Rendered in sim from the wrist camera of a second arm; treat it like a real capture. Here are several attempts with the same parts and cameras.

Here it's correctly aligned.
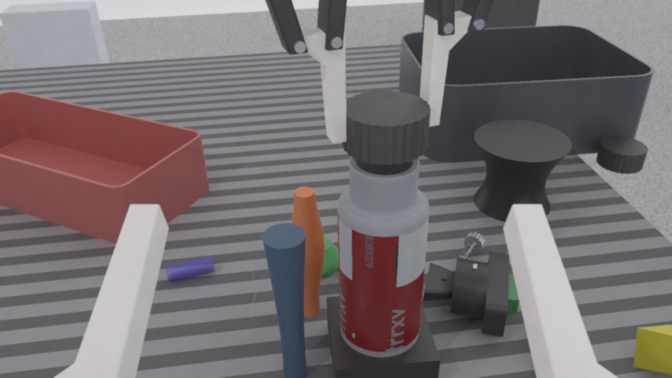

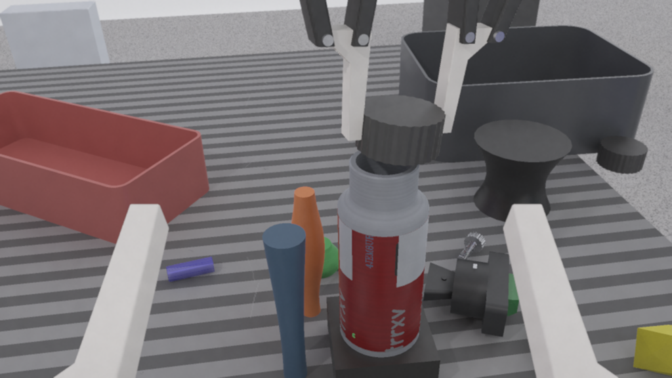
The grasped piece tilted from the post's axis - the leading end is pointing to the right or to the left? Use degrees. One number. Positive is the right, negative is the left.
-5
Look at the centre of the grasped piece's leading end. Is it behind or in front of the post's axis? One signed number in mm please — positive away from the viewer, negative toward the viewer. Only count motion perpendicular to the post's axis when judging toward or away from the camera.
3
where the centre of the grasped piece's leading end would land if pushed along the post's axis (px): (396,157)

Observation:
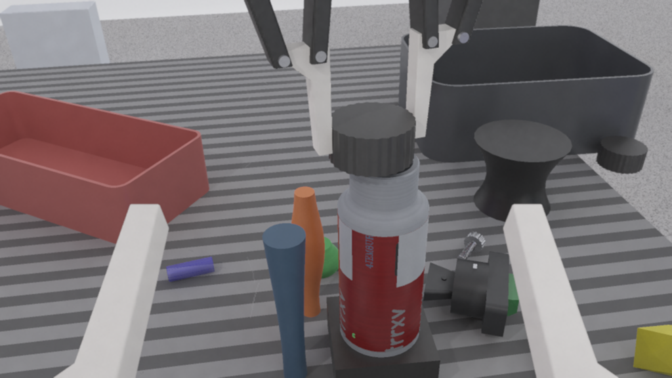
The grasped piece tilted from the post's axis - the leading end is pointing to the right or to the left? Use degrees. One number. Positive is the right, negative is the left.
0
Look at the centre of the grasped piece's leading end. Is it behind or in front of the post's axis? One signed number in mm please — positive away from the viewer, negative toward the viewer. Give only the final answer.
-2
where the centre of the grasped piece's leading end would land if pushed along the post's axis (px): (371,162)

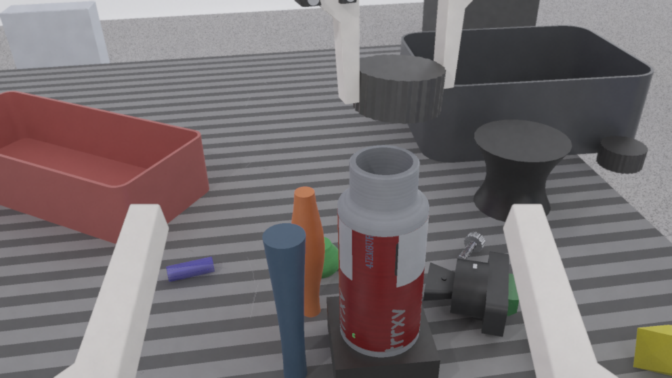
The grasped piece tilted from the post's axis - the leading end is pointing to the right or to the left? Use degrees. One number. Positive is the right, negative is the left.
-3
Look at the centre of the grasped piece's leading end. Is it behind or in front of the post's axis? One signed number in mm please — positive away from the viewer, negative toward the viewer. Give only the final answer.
3
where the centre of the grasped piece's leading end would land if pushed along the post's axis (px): (394,157)
